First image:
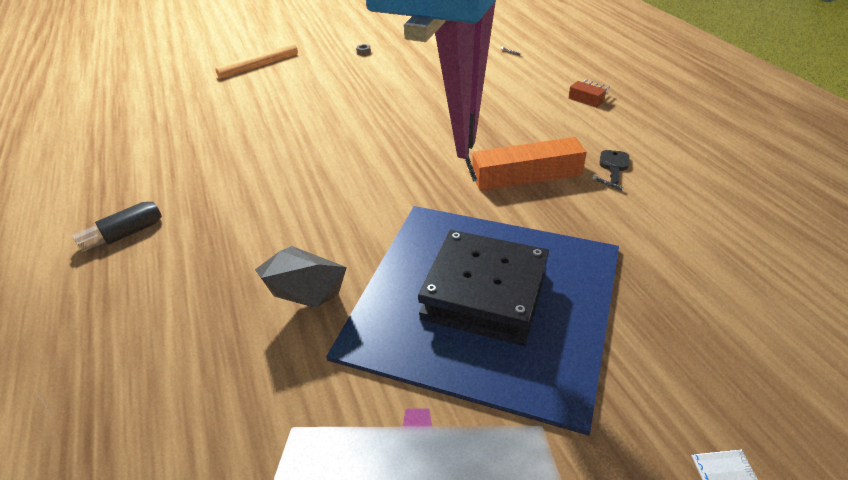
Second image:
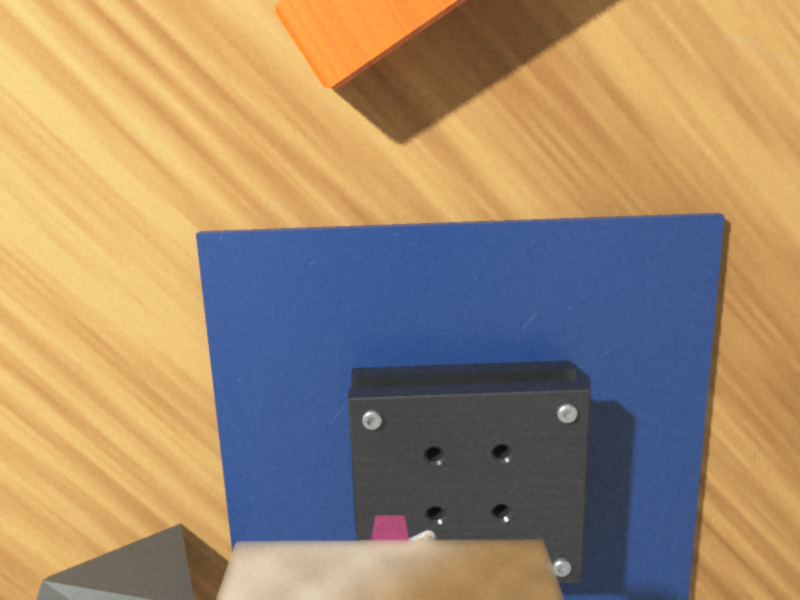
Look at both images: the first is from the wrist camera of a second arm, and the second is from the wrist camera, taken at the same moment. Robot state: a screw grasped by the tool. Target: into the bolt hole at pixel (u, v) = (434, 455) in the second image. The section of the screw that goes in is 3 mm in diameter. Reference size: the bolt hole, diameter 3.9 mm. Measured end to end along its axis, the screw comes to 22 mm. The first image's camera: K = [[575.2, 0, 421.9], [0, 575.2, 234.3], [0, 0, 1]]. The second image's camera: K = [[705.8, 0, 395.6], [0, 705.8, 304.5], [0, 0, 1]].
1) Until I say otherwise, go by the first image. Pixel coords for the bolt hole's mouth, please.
(476, 254)
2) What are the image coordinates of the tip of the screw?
(475, 180)
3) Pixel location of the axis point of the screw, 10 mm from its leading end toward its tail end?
(468, 162)
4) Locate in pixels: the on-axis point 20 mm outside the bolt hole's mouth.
(476, 226)
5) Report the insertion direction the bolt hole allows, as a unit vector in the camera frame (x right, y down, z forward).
[0.04, 0.75, 0.66]
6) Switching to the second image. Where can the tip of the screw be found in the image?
(429, 538)
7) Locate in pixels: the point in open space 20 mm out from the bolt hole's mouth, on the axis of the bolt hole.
(439, 501)
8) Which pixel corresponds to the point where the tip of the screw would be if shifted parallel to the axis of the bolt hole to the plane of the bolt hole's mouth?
(419, 429)
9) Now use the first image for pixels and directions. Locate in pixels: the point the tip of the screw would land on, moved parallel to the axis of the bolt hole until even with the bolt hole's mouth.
(473, 244)
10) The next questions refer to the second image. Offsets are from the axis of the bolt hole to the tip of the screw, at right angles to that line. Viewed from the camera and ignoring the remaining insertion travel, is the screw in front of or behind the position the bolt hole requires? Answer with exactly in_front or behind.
in_front
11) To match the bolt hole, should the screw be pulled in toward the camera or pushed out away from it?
Pushed out
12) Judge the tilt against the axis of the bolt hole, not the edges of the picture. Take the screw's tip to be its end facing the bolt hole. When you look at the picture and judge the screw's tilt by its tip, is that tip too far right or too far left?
The tip is too far right.
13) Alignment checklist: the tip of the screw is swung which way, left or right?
right
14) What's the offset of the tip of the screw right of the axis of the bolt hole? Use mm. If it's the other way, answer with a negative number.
-2.8
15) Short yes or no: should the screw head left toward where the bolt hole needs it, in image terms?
No
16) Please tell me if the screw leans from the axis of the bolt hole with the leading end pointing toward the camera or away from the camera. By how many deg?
Can't tell exactly from this view: somewhere between 12 deg away and 46 deg away. A closer look or another angle would help.
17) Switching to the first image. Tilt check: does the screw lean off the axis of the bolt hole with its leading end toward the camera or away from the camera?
toward
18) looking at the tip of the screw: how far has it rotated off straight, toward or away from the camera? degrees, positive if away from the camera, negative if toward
-28°
